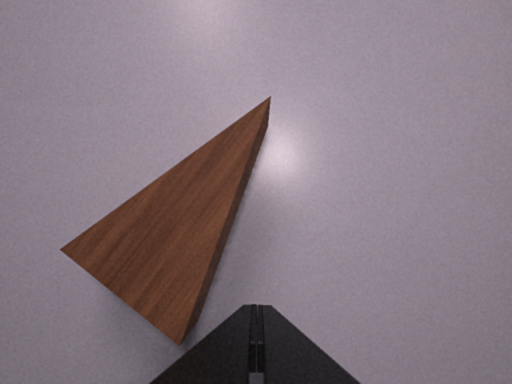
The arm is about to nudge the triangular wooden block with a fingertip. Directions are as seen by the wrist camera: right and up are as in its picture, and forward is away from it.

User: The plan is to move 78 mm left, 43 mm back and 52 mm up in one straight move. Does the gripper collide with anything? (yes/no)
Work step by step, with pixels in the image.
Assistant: Path of the gripper's tip: [257, 315] to [7, 212]
Height above the table: 7 mm to 59 mm
After 18 mm, a finger hits the triangular wooden block at [195, 300].
Answer: yes
